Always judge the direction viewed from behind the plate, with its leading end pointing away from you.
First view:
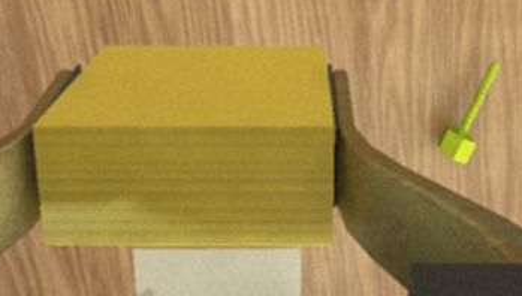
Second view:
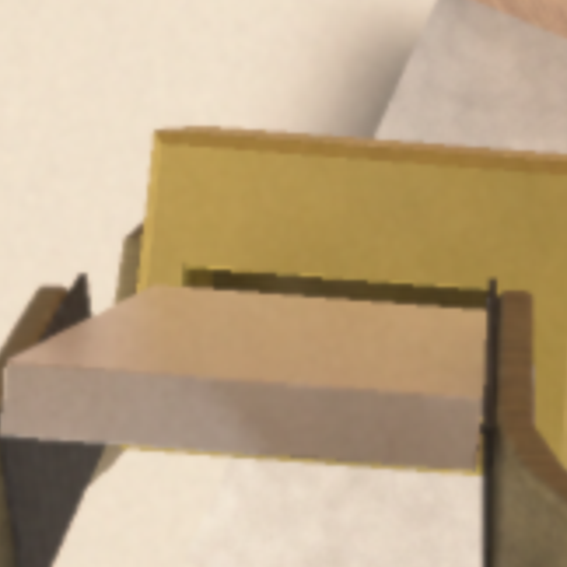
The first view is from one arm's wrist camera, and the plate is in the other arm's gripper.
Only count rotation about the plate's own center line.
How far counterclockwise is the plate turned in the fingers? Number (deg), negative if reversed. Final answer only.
-4
